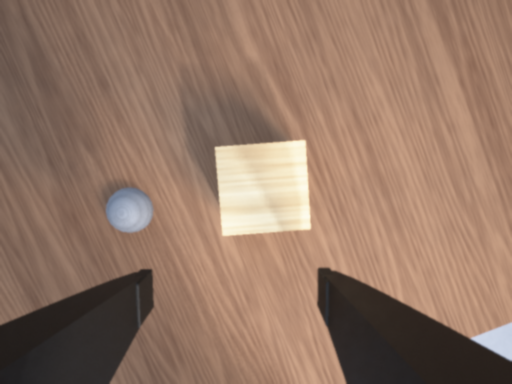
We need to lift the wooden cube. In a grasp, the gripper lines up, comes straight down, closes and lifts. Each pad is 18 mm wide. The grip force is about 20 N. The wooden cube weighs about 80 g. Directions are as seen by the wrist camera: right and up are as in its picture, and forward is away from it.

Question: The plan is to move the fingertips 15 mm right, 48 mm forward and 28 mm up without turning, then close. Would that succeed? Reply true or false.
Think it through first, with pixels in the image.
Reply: Open fingertips: (199, 223) and (326, 222)
Their height above the table: 27 mm
Way in: clear.
The fingers overlap it by 24 mm from their tips.
Width at the pads: 51 mm
Once gripped, the pads press on it head-on.
Weight: about 80 g
Center of mass: (262, 185), 24 mm horizontally from the middle of where it's gripped
The pads can hold that.
Answer: true
